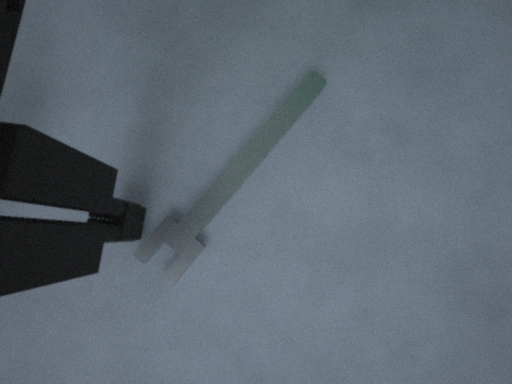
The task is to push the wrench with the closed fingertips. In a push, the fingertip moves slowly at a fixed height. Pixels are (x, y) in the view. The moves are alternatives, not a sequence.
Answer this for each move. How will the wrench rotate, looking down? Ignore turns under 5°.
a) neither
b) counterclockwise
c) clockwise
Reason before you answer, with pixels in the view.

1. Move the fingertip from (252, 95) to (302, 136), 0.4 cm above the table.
Center of mass: (232, 178)
Looking along the push, its line passes 5.1 cm left of the center of mass.
Pushing on the left turns it clockwise.
Answer: c

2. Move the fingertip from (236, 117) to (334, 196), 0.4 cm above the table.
Center of mass: (232, 178)
Looking along the push, its line passes 3.3 cm left of the center of mass.
Pushing on the left turns it clockwise.
Answer: c
